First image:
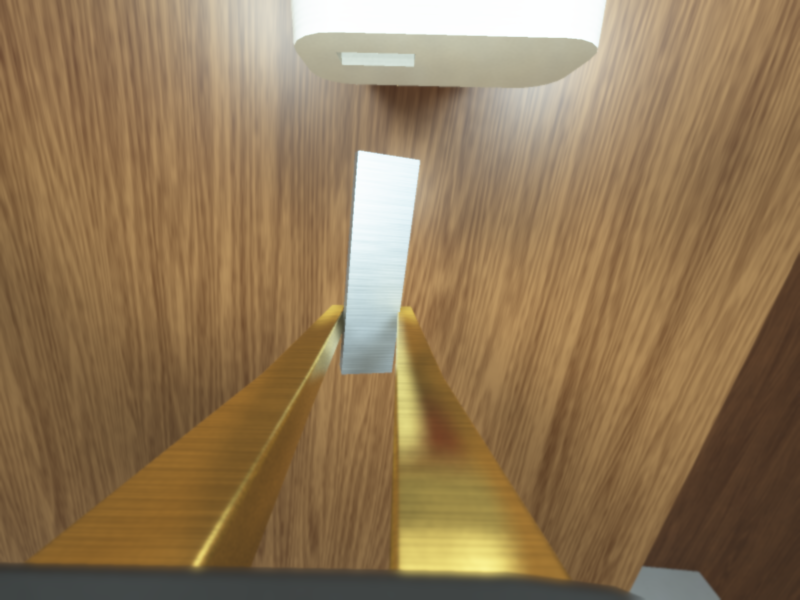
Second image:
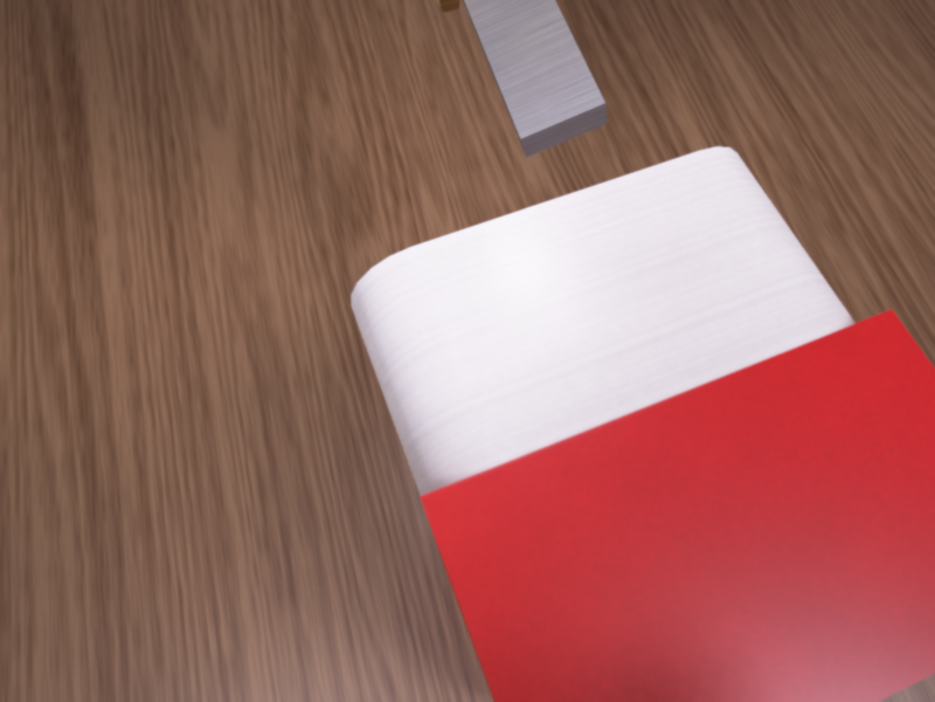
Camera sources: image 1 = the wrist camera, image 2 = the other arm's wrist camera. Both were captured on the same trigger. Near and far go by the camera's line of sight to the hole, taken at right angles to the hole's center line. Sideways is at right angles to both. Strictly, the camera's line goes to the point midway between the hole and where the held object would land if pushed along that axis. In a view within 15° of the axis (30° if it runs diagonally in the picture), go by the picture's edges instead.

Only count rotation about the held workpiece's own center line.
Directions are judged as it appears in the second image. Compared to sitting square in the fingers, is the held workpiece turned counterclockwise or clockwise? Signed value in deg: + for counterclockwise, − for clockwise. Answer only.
15.7
